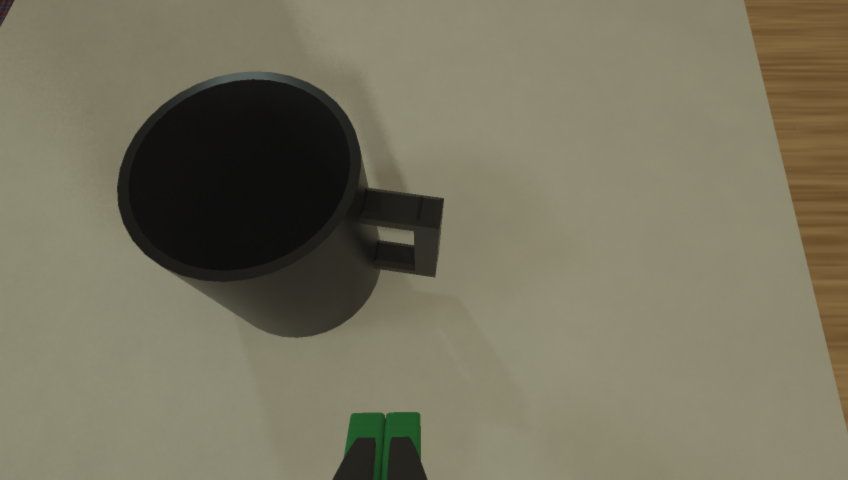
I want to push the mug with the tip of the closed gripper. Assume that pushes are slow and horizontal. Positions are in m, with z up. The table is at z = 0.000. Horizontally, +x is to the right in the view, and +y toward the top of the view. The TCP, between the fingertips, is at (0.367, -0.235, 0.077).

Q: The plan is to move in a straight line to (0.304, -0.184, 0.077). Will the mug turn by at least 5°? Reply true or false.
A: true

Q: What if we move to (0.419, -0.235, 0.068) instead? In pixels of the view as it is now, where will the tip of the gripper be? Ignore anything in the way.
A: (562, 433)

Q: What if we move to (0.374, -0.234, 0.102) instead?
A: (408, 426)
